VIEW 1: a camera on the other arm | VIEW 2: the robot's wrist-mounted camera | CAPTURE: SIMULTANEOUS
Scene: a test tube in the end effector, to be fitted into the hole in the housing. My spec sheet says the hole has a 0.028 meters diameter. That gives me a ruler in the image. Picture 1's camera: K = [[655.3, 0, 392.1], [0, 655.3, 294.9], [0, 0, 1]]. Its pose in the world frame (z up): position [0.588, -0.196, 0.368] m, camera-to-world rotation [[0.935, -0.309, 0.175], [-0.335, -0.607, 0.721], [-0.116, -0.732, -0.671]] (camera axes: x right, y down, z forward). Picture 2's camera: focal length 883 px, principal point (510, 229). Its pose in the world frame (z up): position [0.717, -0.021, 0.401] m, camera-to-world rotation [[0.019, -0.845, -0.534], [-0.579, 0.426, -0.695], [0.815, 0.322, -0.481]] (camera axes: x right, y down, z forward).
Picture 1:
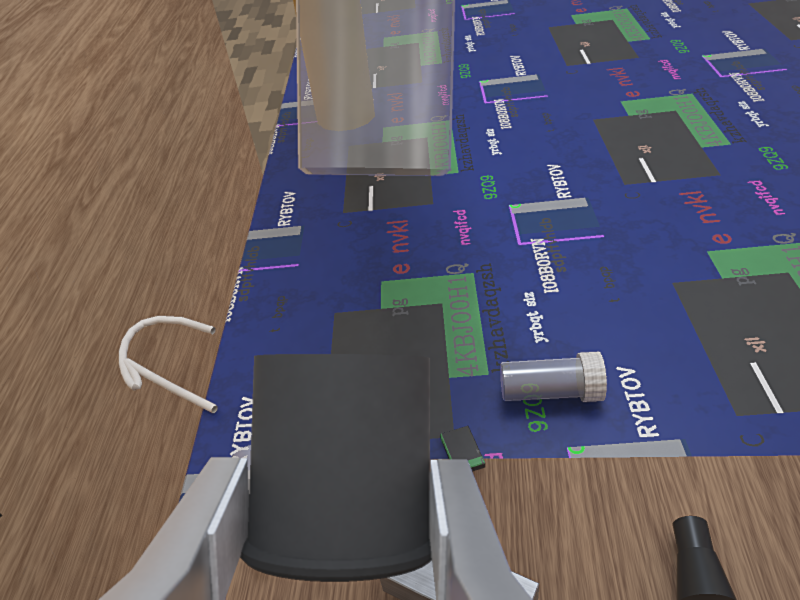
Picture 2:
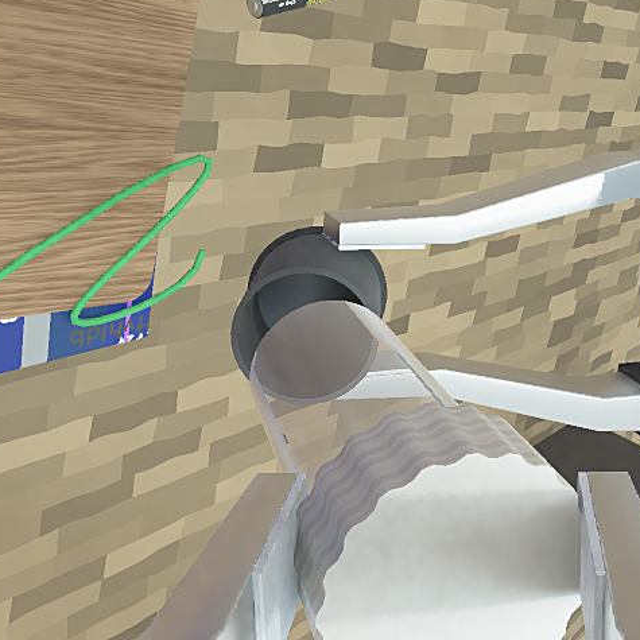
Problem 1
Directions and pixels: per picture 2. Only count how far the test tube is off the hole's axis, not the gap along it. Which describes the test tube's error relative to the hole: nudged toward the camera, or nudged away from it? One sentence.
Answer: It's nudged toward the camera.
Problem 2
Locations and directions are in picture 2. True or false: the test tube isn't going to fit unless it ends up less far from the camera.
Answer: False
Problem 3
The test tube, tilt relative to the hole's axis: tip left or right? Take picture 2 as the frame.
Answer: Left
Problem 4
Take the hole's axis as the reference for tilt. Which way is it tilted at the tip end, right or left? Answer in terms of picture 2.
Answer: left
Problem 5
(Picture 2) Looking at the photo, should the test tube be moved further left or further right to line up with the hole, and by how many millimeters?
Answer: Further left, 5.1 mm
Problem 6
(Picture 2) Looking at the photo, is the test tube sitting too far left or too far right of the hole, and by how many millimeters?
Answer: Too far right, 5.1 mm
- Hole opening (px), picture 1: (342, 357)
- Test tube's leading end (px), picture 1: (374, 174)
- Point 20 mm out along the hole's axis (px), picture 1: (344, 246)
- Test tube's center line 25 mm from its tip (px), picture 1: (375, 22)
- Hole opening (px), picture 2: (305, 336)
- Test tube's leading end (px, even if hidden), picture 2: (325, 369)
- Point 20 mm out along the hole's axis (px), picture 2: (295, 372)
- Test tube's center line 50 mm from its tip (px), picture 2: (416, 514)
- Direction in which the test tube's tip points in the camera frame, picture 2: [-0.42, -0.23, 0.88]
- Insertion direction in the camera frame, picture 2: [-0.13, -0.22, 0.97]
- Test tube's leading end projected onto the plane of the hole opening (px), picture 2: (336, 314)
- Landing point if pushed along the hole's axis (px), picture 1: (372, 356)
